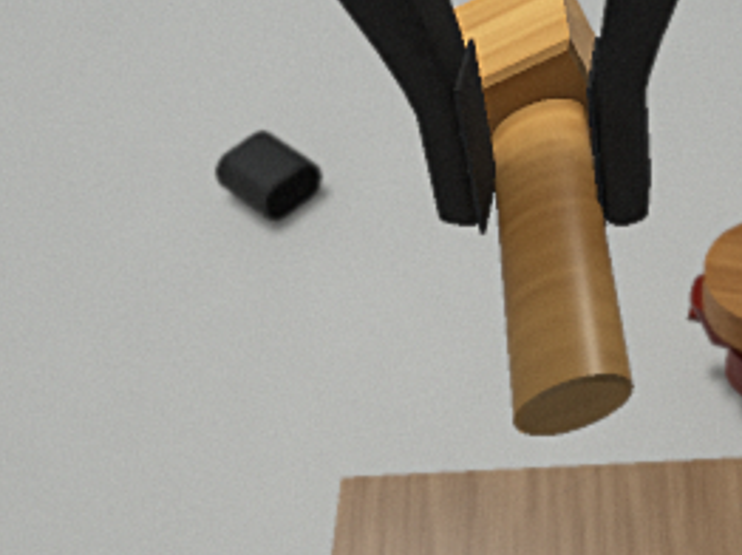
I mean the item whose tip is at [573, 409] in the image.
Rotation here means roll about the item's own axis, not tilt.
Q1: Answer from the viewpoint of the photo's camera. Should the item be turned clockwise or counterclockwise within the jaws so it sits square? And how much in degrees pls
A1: Clockwise, 21°

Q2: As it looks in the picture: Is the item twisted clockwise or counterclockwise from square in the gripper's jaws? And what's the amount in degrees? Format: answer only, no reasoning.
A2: Counterclockwise, 21°

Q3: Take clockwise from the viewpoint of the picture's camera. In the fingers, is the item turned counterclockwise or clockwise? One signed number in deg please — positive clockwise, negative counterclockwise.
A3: -21

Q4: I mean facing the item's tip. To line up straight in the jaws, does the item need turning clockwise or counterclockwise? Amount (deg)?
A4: Clockwise, 21°
